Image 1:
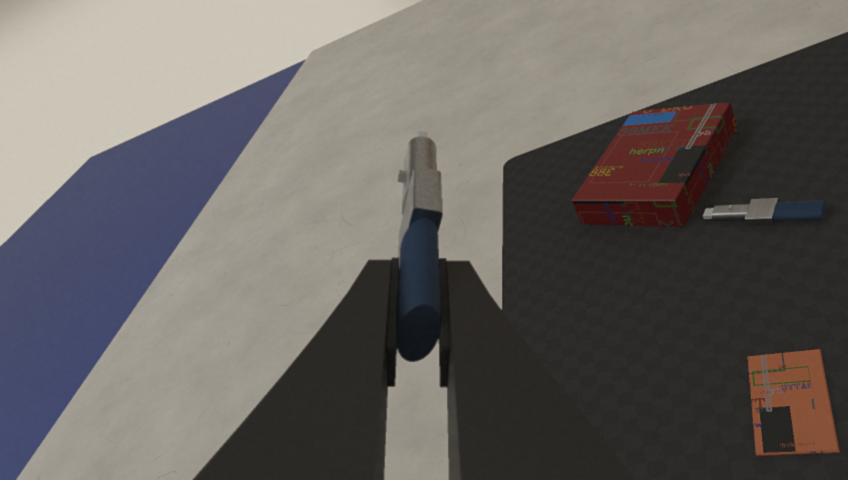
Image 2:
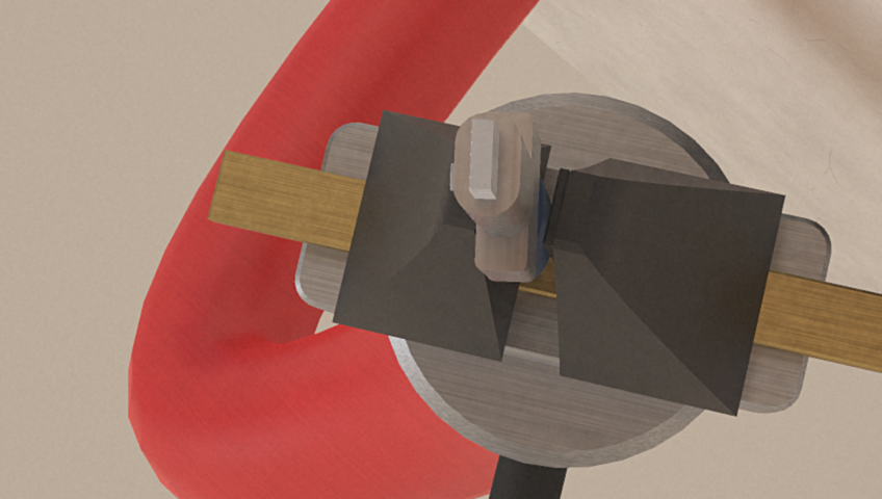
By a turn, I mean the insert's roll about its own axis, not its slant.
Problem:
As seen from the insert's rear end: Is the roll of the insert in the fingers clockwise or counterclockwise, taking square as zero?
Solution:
Clockwise

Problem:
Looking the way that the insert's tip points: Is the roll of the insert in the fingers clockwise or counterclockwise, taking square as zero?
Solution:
Clockwise

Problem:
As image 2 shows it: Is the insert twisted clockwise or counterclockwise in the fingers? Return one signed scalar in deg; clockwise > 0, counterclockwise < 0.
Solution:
-11

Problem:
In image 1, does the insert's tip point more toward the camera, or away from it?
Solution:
Away
